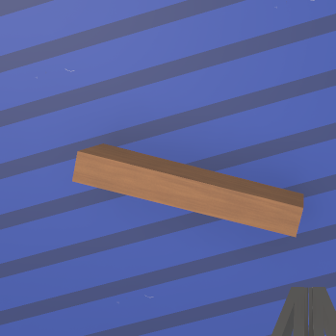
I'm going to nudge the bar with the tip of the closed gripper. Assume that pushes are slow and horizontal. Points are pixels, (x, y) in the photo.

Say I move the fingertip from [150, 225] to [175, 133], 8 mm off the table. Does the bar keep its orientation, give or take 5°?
No

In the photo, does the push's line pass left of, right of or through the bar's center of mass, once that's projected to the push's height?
Left of it

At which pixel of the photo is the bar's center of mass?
[194, 188]

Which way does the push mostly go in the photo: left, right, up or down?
up
